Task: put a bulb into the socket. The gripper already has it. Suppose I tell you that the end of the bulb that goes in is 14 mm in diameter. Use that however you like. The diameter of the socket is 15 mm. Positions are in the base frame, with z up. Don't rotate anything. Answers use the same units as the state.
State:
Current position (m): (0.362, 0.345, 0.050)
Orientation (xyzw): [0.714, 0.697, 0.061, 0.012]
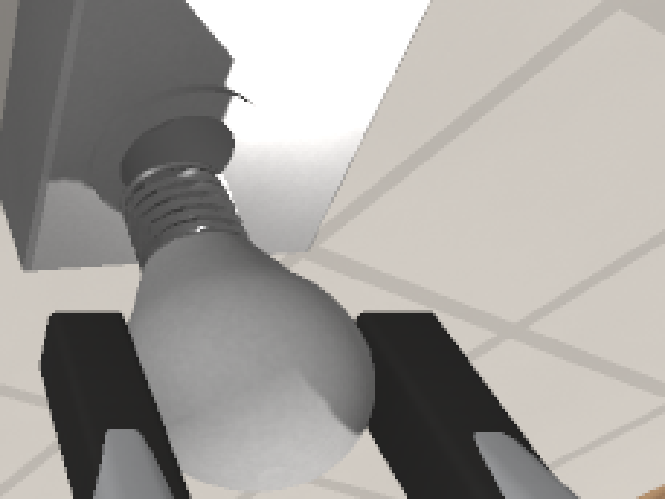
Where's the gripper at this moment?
(0.362, 0.345, 0.050)
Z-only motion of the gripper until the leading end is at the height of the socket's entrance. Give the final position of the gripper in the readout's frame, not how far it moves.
(0.362, 0.345, 0.049)
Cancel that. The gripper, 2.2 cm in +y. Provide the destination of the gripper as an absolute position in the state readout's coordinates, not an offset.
(0.362, 0.367, 0.050)
